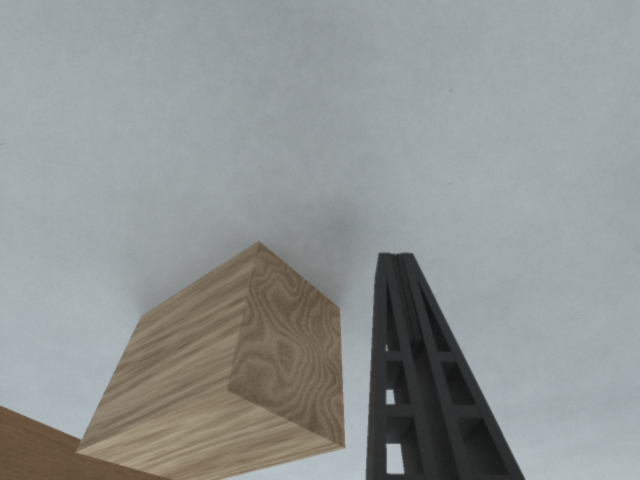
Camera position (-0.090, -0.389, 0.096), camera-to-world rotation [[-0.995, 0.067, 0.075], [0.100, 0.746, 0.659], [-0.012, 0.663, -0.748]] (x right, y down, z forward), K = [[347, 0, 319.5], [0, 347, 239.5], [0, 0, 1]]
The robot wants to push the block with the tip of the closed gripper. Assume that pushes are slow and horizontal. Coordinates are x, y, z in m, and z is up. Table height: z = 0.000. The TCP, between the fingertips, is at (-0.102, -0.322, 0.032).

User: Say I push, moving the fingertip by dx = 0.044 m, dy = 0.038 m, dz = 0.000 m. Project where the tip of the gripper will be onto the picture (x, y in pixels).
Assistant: (258, 351)

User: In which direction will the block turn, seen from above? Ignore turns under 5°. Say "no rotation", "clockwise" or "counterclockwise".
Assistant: no rotation

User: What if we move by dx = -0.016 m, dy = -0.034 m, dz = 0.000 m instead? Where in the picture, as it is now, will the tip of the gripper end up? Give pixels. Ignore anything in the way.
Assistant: (484, 138)
